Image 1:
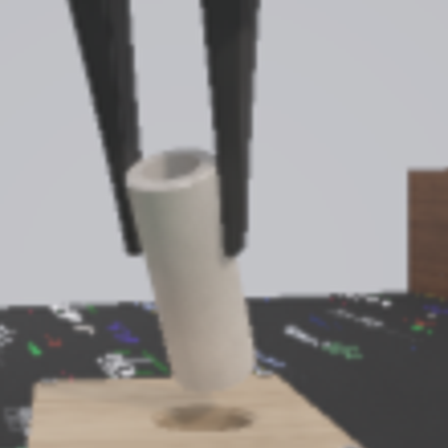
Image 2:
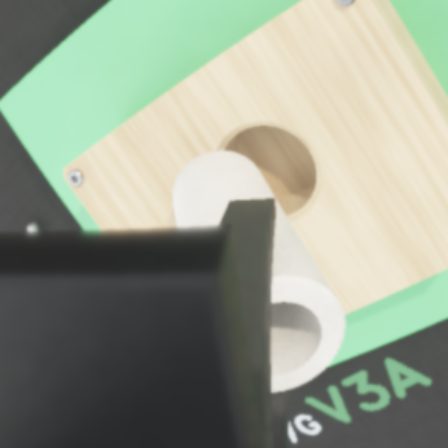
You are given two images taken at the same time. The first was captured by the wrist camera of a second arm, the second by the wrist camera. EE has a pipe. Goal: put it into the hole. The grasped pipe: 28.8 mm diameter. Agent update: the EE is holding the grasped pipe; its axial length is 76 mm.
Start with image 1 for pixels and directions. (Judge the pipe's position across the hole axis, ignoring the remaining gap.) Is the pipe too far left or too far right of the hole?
right
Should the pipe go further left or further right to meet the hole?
left
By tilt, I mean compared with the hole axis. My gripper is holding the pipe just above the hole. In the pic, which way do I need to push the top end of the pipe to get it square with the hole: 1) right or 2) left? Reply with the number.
1
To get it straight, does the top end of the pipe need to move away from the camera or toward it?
Away
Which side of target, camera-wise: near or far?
Far.
